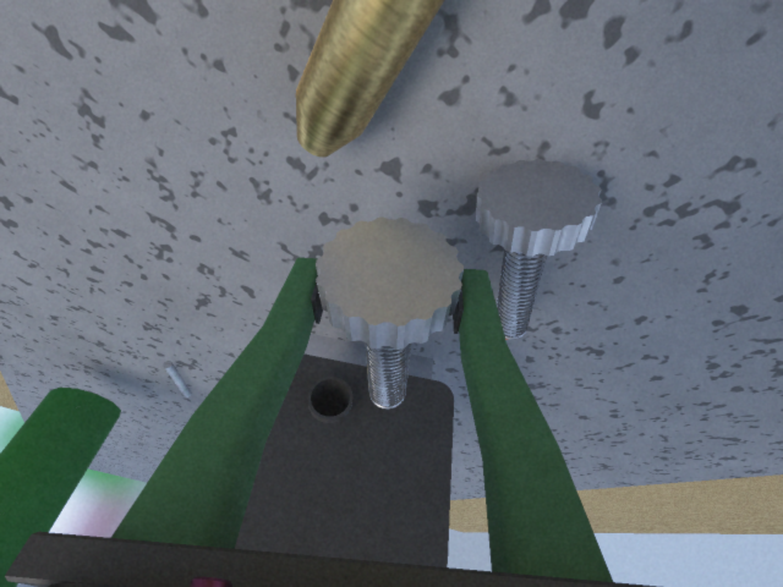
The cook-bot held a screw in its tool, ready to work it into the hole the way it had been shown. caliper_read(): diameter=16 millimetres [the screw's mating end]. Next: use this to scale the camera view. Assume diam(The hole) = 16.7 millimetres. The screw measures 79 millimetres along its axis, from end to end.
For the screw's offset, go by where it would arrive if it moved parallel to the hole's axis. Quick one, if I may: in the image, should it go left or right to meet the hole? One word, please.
left

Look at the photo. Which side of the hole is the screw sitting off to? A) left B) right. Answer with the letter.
B

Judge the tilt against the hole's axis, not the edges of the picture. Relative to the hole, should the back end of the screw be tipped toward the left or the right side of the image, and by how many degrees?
Toward the right side, 8 degrees

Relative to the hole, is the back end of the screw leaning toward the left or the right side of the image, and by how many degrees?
Toward the left side, 8 degrees

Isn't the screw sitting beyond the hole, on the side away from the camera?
Yes
